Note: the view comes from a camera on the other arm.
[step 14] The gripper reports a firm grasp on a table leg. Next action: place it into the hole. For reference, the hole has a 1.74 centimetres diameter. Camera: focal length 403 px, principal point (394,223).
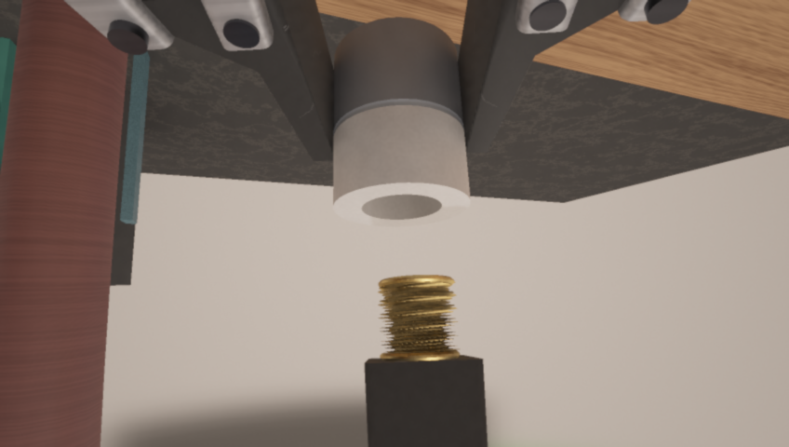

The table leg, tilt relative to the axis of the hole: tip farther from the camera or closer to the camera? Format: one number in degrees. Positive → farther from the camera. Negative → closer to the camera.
0

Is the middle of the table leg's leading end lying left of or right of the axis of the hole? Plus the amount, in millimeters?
Right, 2.3 mm

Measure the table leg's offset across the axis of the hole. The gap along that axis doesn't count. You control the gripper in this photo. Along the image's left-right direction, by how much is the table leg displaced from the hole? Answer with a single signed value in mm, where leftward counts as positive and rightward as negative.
-2.3 mm

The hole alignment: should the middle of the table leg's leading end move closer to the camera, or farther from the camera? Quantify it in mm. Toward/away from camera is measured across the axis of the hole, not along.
Farther, 1.5 mm

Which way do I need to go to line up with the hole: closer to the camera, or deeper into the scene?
Deeper into the scene.

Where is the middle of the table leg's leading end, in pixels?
(415,280)

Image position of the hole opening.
(401,208)

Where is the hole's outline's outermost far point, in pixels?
(402,219)

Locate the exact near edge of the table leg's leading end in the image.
(416,274)

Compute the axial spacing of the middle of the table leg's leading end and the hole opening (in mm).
15.9 mm

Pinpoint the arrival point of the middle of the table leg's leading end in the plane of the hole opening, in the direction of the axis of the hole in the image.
(412,205)

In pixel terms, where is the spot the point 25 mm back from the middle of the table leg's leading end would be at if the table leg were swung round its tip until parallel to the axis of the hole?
(422,415)

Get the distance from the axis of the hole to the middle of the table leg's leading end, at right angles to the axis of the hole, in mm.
2.7 mm
